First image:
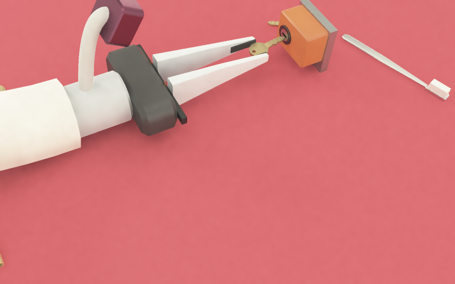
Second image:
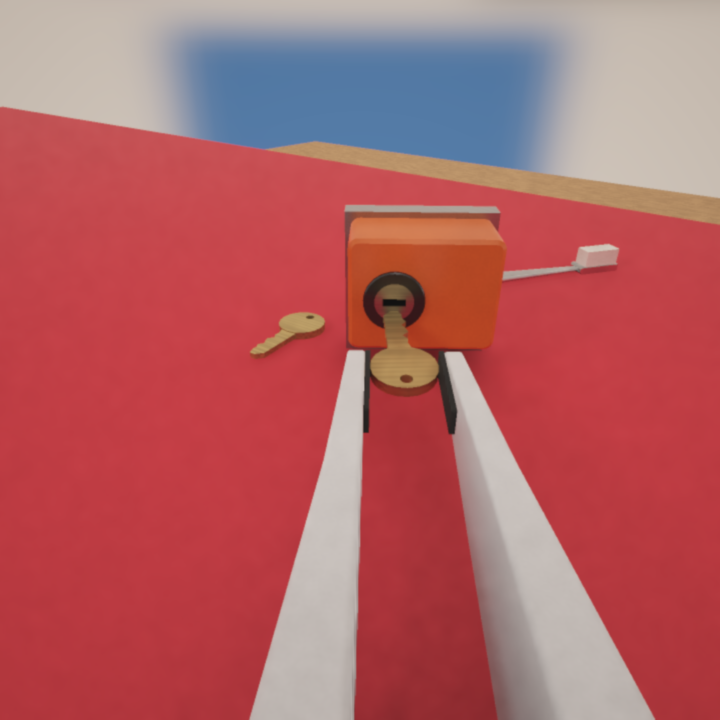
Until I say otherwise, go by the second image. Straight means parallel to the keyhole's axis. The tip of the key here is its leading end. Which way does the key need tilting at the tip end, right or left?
Right
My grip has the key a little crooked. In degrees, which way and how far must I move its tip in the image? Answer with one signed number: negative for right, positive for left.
-3°
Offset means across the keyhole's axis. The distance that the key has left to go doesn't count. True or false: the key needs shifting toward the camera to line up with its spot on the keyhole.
True
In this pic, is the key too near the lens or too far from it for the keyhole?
Too far
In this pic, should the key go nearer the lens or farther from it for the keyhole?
Nearer
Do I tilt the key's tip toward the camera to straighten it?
No.
